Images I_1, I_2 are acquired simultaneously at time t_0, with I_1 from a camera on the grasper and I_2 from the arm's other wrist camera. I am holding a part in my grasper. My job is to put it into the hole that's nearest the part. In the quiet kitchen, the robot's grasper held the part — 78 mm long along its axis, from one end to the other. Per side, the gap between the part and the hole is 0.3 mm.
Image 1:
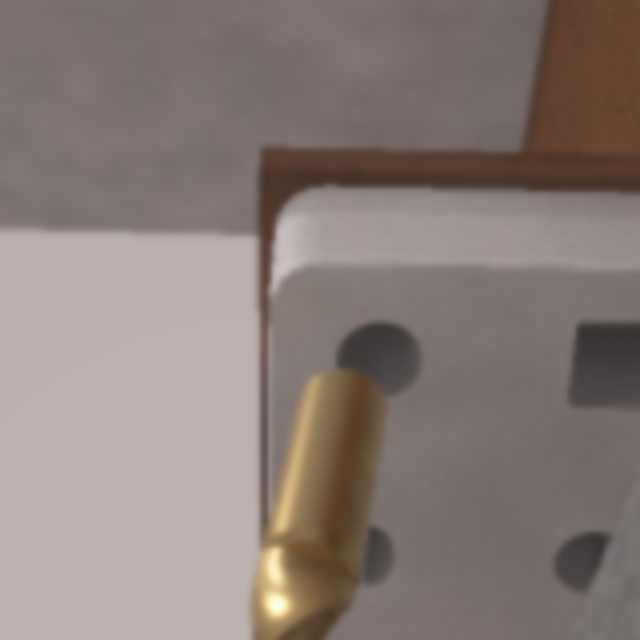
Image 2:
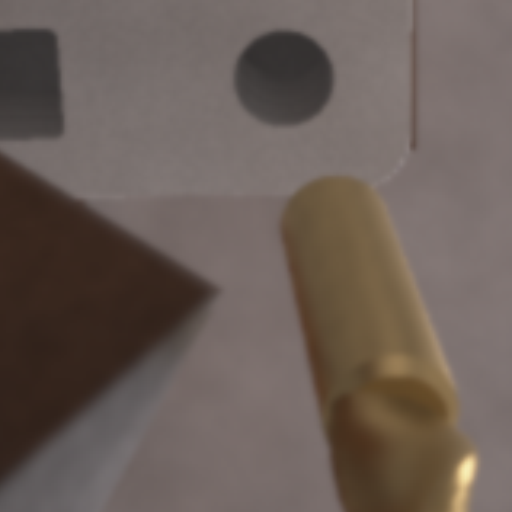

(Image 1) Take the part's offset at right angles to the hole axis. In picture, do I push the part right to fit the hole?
Yes
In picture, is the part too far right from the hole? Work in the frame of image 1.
No
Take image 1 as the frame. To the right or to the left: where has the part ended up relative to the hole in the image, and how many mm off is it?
To the left, 4 mm
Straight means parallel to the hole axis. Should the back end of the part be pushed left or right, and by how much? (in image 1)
Right, 5°
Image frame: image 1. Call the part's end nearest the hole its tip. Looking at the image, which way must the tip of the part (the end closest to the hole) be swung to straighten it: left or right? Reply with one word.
left
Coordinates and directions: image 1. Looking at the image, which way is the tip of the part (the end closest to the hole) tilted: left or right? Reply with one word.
right
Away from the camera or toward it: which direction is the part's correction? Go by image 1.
Away from the camera.
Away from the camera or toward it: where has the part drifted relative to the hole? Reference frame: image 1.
Toward it
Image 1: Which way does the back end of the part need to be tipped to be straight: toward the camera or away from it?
The back end needs to be tipped away from the camera.
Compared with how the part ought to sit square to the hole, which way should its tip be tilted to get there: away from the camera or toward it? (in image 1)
Toward it
